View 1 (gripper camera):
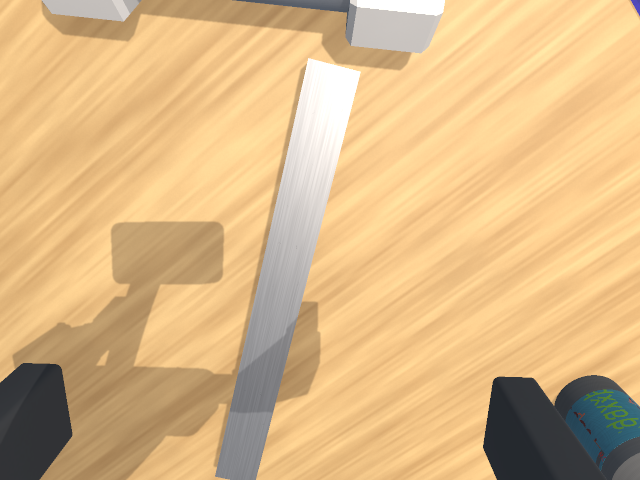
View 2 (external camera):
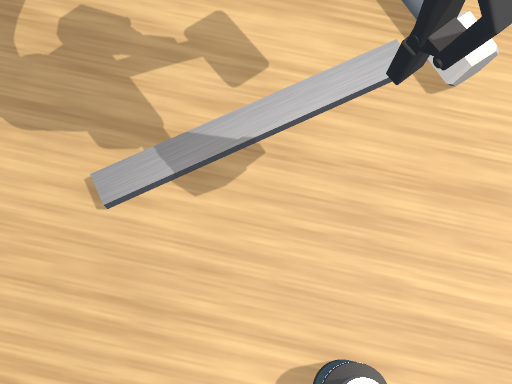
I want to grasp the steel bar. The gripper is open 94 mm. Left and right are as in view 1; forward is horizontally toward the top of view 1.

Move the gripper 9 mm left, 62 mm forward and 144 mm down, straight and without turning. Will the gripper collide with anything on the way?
No
